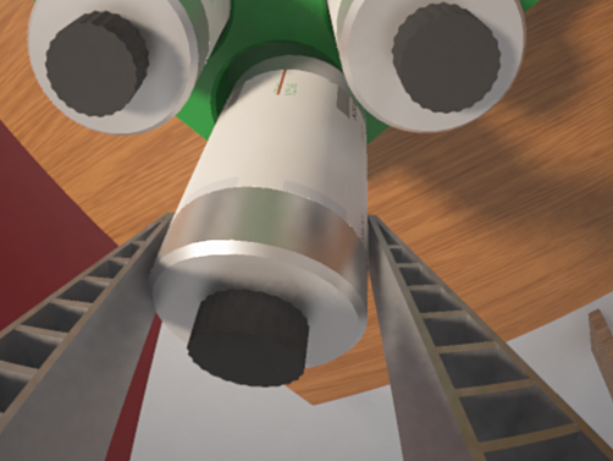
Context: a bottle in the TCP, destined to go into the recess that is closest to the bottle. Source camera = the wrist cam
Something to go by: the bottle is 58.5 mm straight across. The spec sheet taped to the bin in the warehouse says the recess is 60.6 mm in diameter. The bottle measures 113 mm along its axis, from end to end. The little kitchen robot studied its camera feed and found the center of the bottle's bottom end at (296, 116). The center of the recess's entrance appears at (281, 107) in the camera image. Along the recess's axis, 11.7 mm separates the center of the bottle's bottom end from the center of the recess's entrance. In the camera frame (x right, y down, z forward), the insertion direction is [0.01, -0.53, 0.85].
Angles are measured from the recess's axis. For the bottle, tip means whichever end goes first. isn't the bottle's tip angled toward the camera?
yes

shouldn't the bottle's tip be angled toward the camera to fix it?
no

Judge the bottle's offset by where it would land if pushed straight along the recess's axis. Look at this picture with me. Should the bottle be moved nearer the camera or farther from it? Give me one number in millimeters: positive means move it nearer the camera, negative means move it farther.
-2.3 mm

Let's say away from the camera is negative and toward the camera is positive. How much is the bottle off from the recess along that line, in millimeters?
+2.3 mm

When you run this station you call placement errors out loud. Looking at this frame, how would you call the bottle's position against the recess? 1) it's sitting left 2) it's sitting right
2

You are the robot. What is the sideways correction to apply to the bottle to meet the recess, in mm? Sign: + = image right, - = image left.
-6.8 mm

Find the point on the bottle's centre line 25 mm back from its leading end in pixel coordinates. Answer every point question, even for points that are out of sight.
(289, 150)

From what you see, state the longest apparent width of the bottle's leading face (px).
127

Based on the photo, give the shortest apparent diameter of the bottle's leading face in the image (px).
108

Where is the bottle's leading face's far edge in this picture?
(293, 166)

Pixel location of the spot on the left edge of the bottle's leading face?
(233, 110)

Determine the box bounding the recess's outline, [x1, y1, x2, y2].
[214, 44, 347, 162]

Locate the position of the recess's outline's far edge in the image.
(278, 163)

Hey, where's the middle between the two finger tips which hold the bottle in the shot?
(270, 233)

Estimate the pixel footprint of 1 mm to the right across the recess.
2.2

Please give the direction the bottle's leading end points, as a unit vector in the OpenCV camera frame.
[0.11, -0.57, 0.81]

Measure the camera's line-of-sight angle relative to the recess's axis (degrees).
27

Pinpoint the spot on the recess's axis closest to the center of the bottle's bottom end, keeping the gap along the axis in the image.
(280, 120)

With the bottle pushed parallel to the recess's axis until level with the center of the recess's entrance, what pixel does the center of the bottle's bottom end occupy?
(296, 103)
